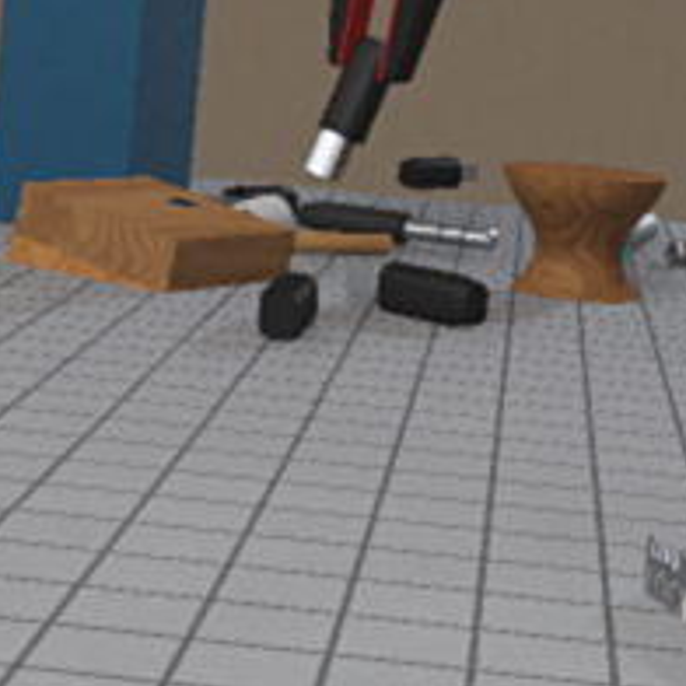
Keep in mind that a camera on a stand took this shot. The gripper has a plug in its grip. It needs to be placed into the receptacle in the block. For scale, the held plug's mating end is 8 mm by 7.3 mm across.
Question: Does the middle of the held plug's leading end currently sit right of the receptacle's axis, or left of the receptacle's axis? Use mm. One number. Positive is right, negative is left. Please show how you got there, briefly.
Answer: Tip at (322, 177), receptacle at (182, 202)
Gap along the axis ≈ 14.5 mm
Pushed straight in, it lands at (312, 228)
Its miss has a component of 132.2 px right
Scale that way ≈ 3.66 px/mm
Offset = 132.2 / 3.66 = 36.1 mm
Answer: 36.1
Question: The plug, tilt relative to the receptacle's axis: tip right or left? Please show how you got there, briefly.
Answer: Tip at (322, 177)
30 mm back along its center line: (366, 76)
If it were straight, that would be at (345, 70)
The difference has a component of 23.1 px right
At about 3.65 px/mm, that's 23.1 / 3.65 = 6.3 mm
Its back end leans asin(6.3 / 30) = 12° that way, so its tip points left
Answer: Left
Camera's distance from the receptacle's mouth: 62.0 cm
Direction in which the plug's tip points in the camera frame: [-0.40, 0.90, -0.15]
